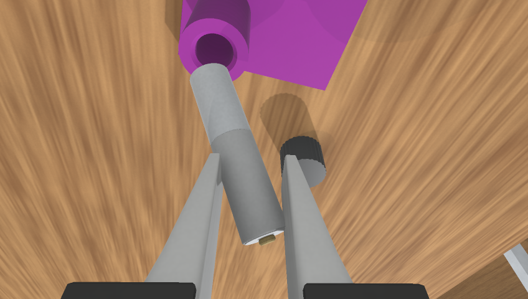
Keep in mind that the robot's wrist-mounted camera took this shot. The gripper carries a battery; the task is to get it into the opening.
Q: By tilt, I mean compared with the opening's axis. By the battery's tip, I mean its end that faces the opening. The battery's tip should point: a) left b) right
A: b
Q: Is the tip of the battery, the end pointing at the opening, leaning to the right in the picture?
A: No
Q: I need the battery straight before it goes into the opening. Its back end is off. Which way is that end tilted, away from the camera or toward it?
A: Away from the camera.
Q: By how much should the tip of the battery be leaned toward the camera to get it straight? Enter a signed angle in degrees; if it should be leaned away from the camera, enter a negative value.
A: -17°
